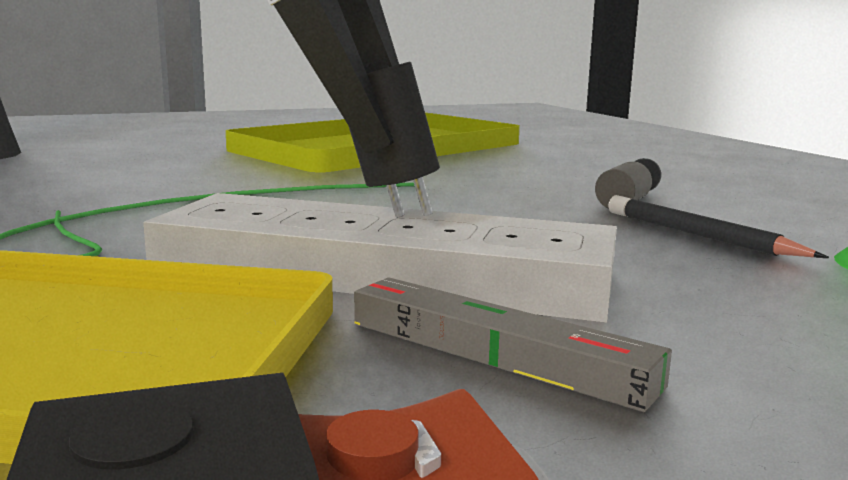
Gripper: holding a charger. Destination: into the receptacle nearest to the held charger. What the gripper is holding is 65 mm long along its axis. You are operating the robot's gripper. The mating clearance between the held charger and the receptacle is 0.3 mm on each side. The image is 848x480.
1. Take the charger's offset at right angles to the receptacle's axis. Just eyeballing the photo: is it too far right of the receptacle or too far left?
It's too far left.
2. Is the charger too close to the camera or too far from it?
Too far
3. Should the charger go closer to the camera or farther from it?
Closer
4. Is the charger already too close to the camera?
No
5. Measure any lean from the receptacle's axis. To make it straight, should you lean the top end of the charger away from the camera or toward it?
toward
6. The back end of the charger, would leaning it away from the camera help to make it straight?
No
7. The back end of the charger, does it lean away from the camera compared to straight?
Yes
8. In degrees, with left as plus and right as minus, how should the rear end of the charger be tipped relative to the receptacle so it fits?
-16.5°
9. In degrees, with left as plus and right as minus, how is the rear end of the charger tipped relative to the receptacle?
+16.5°
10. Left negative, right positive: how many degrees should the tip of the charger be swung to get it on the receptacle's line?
-16.5°
